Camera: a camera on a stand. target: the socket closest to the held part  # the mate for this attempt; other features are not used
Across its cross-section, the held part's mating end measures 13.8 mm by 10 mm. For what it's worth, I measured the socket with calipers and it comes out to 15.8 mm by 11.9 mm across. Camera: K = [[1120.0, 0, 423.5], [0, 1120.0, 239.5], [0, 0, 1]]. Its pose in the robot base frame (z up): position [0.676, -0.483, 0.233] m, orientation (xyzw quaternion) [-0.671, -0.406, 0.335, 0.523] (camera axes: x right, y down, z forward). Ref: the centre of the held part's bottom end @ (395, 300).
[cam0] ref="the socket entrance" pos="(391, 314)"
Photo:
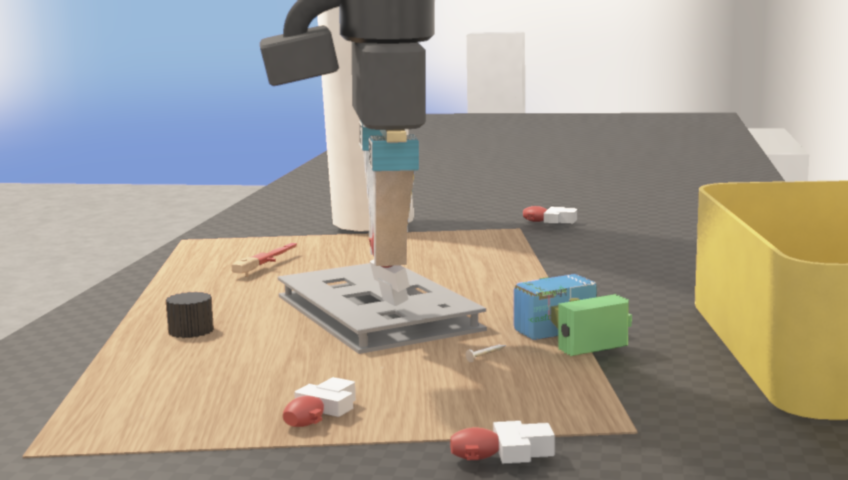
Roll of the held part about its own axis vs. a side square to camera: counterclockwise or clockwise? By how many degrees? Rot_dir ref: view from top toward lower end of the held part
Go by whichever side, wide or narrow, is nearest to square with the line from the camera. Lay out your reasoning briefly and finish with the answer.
Across its lower end, its midline runs from (389, 303) to (402, 296)
Square to the camera, that would run from (388, 301) to (403, 298)
So it's rolled about 28° counterclockwise
=> 28° counterclockwise
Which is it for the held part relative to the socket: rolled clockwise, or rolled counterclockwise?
counterclockwise
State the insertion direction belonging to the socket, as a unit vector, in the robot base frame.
[0.00, 0.00, -1.00]
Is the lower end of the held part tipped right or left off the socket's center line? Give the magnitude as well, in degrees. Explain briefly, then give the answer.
Lower end at (395, 300)
20 mm back along its center line: (389, 271)
If it were straight, that would be at (394, 268)
The difference has a component of 5.8 px left
At about 1.66 px/mm, that's 5.8 / 1.66 = 3.5 mm
Its top leans asin(3.5 / 20) = 10° that way, so its lower end points right
=> 10° right
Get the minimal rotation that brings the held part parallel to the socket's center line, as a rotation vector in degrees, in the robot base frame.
[-14, -7, 0]
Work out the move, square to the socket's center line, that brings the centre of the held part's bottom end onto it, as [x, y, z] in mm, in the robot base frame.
[5.4, -5.3, 0.0]
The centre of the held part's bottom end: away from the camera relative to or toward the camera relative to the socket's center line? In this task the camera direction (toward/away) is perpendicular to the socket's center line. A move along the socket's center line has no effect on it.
away
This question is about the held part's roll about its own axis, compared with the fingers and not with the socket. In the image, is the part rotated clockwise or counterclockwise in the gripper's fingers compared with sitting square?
counterclockwise
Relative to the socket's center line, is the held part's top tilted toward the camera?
yes
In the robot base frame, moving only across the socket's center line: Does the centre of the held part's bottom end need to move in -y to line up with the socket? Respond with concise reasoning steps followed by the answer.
Move right ≈ -2.6 mm, along [0.42, 0.91, 0.00]
Move away from the camera ≈ -7.1 mm, along [-0.91, 0.42, 0.00]
y: -2.6 × 0.91 + -7.1 × 0.42 = -5.3 mm
=> yes
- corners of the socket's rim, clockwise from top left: (377, 312), (395, 309), (406, 316), (388, 319)
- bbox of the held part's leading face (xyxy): [383, 293, 408, 306]
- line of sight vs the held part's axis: 62°
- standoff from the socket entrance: 6.9 mm
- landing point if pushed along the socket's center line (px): (396, 310)
